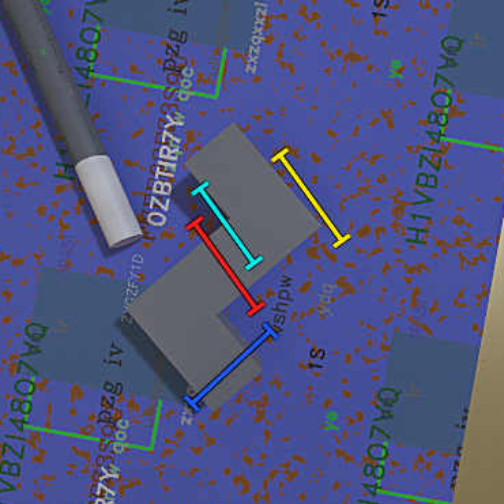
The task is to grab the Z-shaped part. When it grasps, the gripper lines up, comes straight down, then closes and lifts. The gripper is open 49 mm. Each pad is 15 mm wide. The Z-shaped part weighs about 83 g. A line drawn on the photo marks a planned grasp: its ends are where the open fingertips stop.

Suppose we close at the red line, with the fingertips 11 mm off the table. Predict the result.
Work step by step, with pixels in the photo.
Open fingertips: (194, 223) and (256, 308)
Way in: clear.
The fingers overlap it by 11 mm from their tips.
Width at the pads: 29 mm
Once gripped, the pads press on it about 5° from head-on.
Weight: about 83 g
Center of mass: (225, 266), 1 mm horizontally from the middle of where it's gripped
The pads can hold that.
Answer: It's held firmly, and lifts cleanly.
